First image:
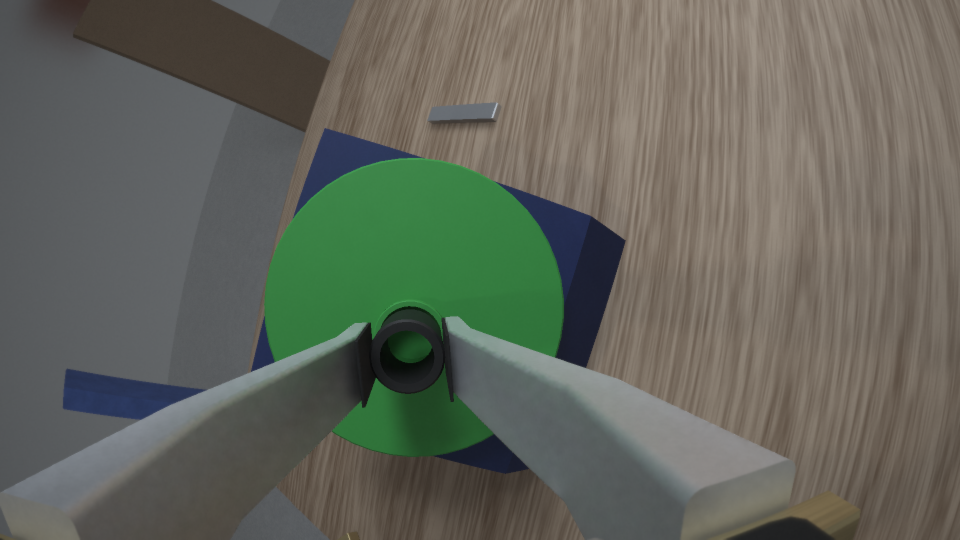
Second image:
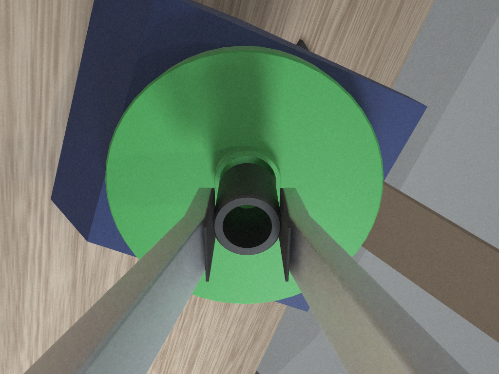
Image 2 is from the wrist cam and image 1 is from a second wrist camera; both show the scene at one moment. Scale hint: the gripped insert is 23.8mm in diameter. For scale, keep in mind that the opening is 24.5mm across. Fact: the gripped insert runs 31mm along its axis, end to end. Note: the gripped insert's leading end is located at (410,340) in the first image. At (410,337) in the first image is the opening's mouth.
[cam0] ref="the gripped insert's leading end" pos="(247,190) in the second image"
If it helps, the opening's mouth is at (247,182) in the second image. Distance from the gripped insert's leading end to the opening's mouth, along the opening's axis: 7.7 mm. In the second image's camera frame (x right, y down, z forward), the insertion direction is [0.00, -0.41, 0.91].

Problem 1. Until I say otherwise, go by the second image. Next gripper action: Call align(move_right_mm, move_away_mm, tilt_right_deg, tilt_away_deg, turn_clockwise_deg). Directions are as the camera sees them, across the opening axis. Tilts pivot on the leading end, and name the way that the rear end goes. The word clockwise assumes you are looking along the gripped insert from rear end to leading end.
align(0.2, 0.1, 0, 0, 0)
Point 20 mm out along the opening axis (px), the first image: (408,346)
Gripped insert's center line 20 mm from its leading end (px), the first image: (408,351)
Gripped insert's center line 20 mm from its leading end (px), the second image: (247,212)
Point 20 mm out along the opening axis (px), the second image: (247,203)
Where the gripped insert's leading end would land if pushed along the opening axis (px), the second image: (247,182)
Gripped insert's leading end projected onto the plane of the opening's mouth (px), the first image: (410,337)
